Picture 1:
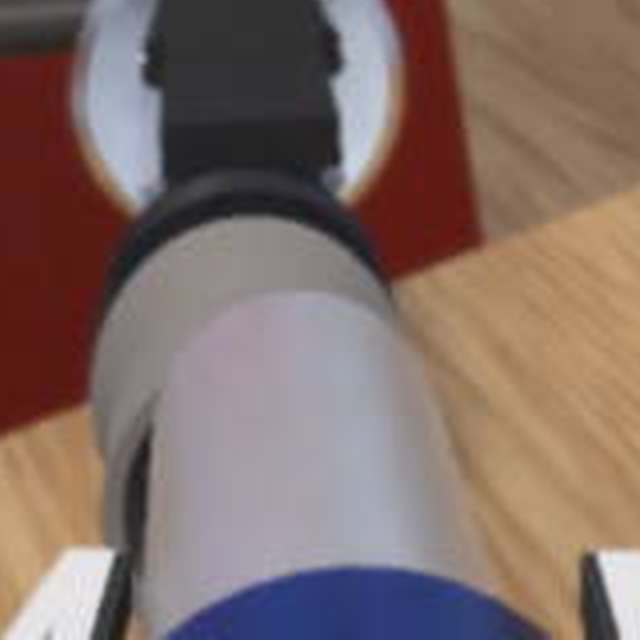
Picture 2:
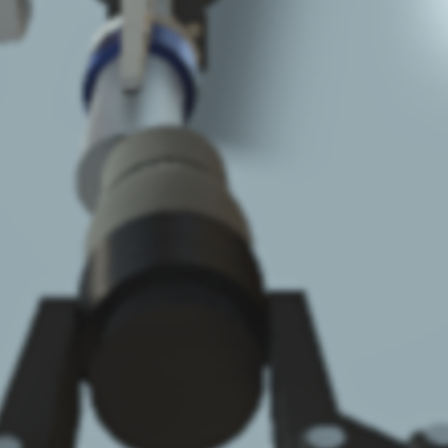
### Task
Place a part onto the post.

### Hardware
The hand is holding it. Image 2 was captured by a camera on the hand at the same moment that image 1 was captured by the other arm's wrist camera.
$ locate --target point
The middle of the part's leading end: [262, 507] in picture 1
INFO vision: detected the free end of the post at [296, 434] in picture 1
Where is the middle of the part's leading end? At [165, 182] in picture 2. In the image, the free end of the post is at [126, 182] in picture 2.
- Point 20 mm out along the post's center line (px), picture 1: [285, 350]
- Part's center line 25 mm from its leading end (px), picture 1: [254, 414]
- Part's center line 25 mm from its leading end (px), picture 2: [168, 234]
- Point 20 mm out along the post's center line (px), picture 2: [121, 222]
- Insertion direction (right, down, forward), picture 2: [-0.07, -0.30, 0.95]
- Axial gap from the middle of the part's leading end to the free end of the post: 7 mm
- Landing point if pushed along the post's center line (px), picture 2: [166, 169]
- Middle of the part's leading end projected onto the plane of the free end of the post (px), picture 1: [265, 545]

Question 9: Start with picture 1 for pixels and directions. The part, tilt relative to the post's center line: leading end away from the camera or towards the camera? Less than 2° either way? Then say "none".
Towards

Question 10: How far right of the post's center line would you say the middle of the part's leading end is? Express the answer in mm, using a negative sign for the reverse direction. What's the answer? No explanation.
-3

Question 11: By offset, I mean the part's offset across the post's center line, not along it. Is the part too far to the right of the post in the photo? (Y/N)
N

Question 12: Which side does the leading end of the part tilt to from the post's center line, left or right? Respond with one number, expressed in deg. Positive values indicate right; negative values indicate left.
0

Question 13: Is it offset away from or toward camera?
Away

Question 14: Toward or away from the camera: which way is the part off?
Away from the camera
